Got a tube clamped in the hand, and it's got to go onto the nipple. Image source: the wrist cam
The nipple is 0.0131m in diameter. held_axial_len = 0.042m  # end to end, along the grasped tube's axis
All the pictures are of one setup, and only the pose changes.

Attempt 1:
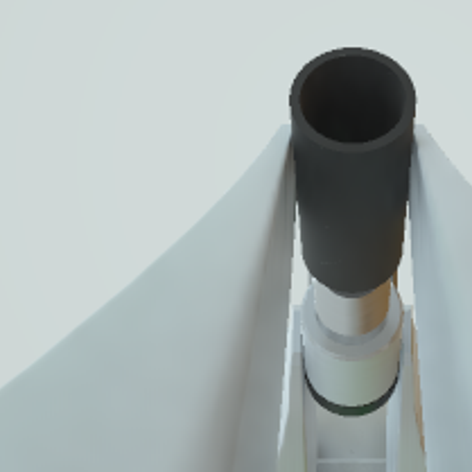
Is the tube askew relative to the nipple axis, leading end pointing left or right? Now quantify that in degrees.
0.0 deg

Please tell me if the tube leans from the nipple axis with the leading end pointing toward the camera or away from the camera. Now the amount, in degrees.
0.0 deg

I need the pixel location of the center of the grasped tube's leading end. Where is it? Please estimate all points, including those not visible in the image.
(352,247)

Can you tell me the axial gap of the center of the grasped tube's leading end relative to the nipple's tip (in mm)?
8.2 mm

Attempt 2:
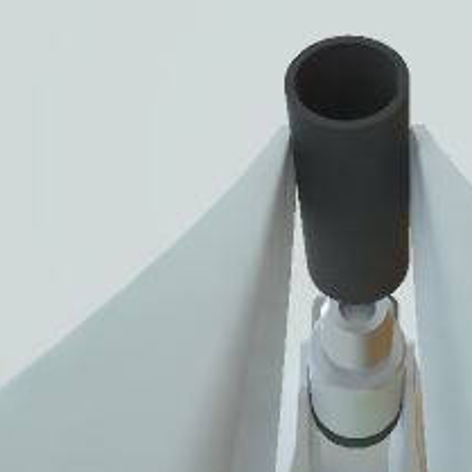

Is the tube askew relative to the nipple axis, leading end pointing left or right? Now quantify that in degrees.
Right, 2.4 deg

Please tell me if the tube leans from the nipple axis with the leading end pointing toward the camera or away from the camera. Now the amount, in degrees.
Toward, 5.5 deg

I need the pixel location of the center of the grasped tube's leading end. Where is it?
(358,261)

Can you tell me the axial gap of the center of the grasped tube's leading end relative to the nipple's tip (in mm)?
20.8 mm

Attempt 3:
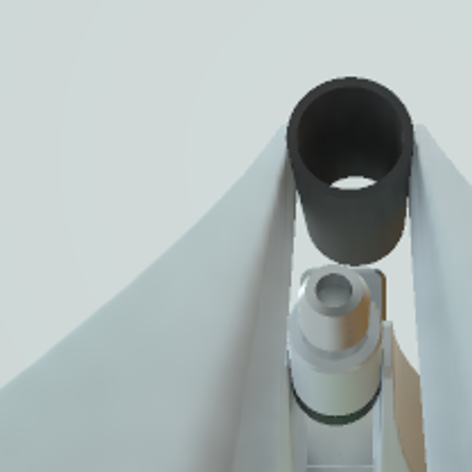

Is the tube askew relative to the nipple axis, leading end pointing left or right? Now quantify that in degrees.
Right, 1.4 deg

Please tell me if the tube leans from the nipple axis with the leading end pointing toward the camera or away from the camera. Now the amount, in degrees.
Away, 14.2 deg

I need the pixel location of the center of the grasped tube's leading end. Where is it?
(355,217)

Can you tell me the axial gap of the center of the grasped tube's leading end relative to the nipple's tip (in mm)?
21.9 mm
